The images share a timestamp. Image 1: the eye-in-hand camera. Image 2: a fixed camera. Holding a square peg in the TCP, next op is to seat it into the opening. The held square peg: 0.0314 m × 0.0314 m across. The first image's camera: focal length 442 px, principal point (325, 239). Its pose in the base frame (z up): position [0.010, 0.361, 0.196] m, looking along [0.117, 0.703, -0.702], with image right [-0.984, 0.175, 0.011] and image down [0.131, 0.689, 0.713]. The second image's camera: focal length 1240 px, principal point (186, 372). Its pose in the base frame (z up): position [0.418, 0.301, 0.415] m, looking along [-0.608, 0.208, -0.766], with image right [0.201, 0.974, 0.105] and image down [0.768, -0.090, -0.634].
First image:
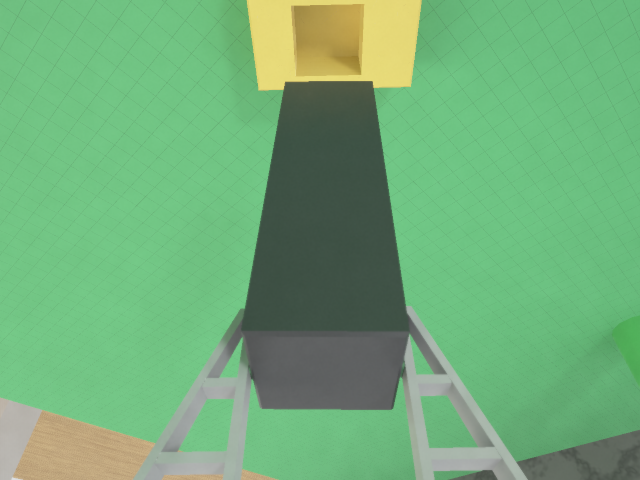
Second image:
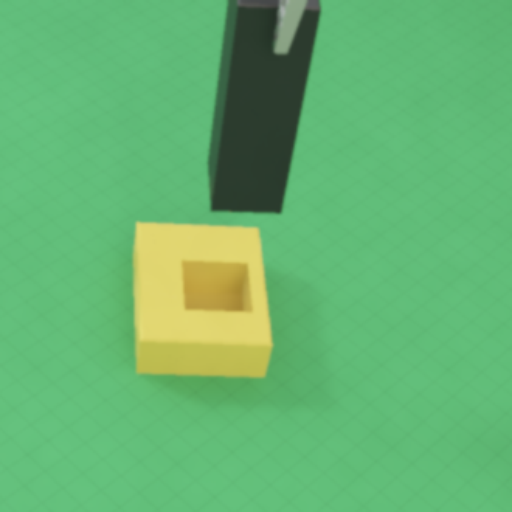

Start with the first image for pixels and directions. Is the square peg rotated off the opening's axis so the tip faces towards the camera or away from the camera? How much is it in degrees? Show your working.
If it were straight, the square peg would be seen about 30° from end-on
It's seen about 29° from end-on
Its rear end leans 30 - 29 = 1° towards the camera, so its tip points away from the camera
Answer: away, 1°
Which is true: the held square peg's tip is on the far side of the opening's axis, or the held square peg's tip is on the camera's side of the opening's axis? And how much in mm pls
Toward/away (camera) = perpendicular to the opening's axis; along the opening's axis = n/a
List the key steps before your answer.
The first image: tip at (328, 119), opening at (328, 42)
The second image: tip at (243, 189), opening at (216, 285)
Let g be the gap along the axis, d the offset away from the first image's camera, and s the offset to the right in the first image
s ≈ -0.8 mm
In the first image it looks 27.2 mm out along the axis: 0.37 g + 0.93 d = 27.2
In the second image it looks 44.6 mm out along the axis: 0.7 g + 0.15 d + 0.7 s = 44.6
Solving: g = 63.7 mm, d = 3.9 mm
Answer: far side, 3.9 mm
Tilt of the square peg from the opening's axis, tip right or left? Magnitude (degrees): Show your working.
Tip at (328, 119)
50 mm back along its center line: (327, 202)
If it were straight, that would be at (331, 205)
The difference has a component of 3.7 px left
At about 3.29 px/mm, that's 3.7 / 3.29 = 1.1 mm
Its rear end leans asin(1.1 / 50) = 1° that way, so its tip points right
Answer: right, 1°
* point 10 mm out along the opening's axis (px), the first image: (328, 50)
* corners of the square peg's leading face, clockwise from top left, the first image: (287, 82), (370, 82), (365, 153), (292, 153)
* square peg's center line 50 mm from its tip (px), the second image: (257, 101)
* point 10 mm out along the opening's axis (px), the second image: (219, 271)
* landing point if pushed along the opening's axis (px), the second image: (225, 287)
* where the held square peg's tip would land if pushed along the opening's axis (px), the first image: (326, 50)
